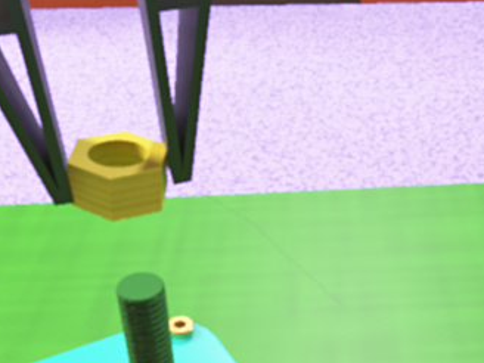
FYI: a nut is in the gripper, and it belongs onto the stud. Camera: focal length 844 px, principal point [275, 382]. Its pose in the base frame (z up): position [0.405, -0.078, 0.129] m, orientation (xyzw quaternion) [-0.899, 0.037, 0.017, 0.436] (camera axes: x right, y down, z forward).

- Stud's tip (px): [140, 285]
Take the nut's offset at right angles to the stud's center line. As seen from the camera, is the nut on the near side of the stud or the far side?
near
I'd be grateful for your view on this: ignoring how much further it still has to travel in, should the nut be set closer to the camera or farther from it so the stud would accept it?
farther
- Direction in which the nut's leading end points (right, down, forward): [-0.06, 0.75, 0.66]
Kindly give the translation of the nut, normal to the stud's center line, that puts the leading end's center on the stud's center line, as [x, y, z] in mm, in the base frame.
[0.7, 0.8, 0.1]
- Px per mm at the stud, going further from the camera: 3.8
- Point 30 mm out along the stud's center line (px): [112, 107]
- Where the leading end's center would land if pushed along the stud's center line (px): [135, 288]
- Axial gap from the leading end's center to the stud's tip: 16.8 mm
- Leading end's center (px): [121, 196]
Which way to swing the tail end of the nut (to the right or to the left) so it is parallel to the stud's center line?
Left
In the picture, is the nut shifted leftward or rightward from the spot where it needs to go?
It's shifted leftward.
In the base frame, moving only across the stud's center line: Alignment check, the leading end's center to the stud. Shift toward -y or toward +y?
+y
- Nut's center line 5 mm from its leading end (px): [118, 165]
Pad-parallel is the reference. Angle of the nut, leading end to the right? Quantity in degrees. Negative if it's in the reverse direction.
-7
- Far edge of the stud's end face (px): [137, 271]
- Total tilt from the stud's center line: 5°
